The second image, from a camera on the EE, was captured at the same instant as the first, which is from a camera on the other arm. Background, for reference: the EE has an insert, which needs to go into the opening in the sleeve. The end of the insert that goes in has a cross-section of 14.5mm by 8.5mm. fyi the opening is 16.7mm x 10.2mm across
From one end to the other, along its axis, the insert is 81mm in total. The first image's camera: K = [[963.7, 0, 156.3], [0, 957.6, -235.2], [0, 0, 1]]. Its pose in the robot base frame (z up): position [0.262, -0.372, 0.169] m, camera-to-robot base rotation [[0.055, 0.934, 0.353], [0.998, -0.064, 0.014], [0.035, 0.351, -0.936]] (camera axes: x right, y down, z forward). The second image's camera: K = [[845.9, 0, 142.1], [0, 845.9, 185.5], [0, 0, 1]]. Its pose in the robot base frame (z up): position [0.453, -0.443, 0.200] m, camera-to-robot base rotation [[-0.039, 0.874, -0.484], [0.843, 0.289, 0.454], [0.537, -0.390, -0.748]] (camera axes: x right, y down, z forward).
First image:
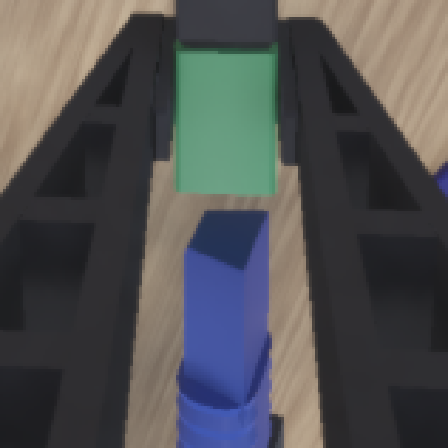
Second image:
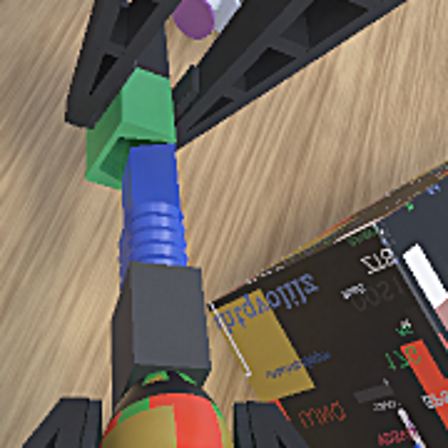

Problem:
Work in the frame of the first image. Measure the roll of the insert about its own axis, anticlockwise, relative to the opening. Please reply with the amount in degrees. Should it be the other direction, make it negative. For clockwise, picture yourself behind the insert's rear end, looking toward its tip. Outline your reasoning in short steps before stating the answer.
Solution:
Across its tip, its midline runs from [196, 227] to [256, 239]
Matched to the opening, that would run from [195, 232] to [257, 234]
So it's rolled about 15° anticlockwise
=> 15

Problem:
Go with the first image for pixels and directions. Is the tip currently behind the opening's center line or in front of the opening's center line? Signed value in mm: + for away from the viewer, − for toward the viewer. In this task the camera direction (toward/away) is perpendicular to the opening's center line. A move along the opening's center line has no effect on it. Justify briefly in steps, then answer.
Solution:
The first image: tip at [226, 233], opening at [225, 154]
The second image: tip at [146, 164], opening at [129, 159]
Let g be the gap along the axis, d the offset away from the first image's camera, and s the offset to the right in the first image
s ≈ 0.2 mm
In the first image it looks 9.7 mm out along the axis: 0.88 g - 0.48 d = 9.7
In the second image it looks 1.0 mm out along the axis: 0.72 g + 0.62 d + 0.32 s = 1.0
Solving: g = 7.3 mm, d = -6.9 mm
=> -6.9
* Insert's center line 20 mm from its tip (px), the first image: [225, 371]
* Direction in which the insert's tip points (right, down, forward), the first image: [0.00, -0.99, -0.12]
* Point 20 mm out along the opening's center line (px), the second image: [132, 231]
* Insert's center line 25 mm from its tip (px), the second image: [152, 261]
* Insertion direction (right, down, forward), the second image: [-0.04, -0.74, 0.67]
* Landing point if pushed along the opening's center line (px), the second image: [144, 139]
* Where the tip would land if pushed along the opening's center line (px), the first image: [226, 182]
